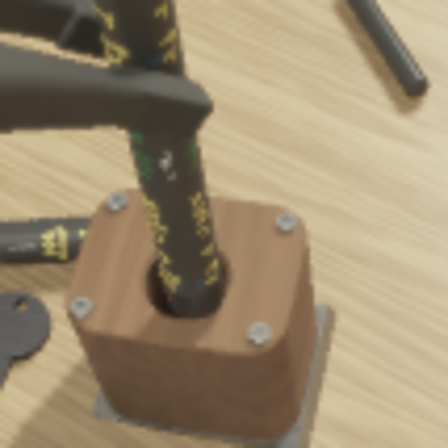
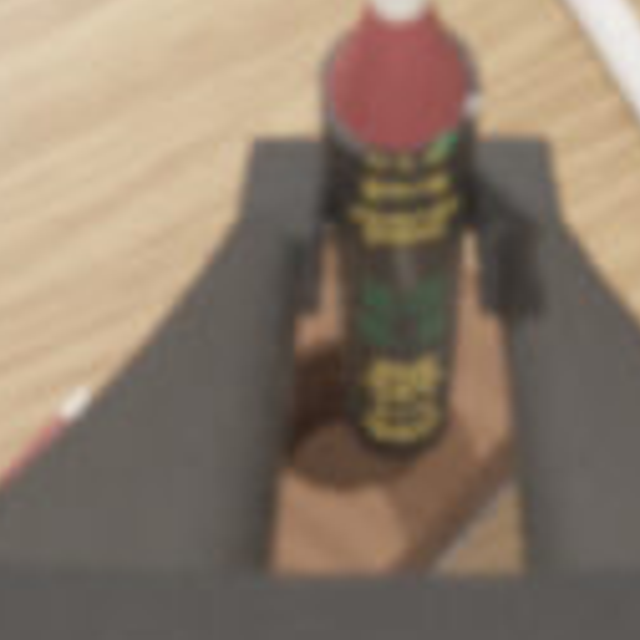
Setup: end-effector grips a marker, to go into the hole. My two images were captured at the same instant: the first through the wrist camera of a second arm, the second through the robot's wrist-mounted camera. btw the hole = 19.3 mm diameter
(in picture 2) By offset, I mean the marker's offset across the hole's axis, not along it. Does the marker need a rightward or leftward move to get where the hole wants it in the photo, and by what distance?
Leftward, 6.6 mm
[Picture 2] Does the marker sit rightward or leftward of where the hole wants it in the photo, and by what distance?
Rightward, 6.6 mm
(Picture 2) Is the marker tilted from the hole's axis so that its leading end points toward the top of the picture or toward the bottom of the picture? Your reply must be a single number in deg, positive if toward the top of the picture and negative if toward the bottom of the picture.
-1
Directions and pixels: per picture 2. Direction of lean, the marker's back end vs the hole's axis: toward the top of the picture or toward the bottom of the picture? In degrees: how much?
1° up
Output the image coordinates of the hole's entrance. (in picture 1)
(184, 278)
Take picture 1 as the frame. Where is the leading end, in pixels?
(197, 297)
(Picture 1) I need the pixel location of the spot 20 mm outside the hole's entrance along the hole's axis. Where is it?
(171, 228)
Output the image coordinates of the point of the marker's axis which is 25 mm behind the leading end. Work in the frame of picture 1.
(183, 232)
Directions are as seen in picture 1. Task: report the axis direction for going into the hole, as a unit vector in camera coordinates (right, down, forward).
[0.11, 0.58, 0.81]
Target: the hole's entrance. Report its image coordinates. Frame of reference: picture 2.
(345, 416)
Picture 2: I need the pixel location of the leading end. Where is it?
(399, 413)
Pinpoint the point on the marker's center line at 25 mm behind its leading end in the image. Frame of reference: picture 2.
(399, 356)
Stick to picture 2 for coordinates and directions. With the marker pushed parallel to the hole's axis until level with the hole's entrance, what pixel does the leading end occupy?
(399, 415)
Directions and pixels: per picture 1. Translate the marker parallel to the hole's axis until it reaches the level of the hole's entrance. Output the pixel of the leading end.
(197, 300)
